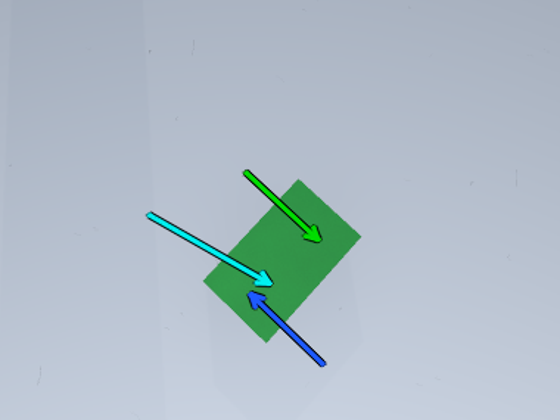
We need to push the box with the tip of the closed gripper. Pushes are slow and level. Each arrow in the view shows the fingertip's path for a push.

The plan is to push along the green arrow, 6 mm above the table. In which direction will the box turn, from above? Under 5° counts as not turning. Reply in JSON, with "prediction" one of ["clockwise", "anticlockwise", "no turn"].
{"prediction": "clockwise"}
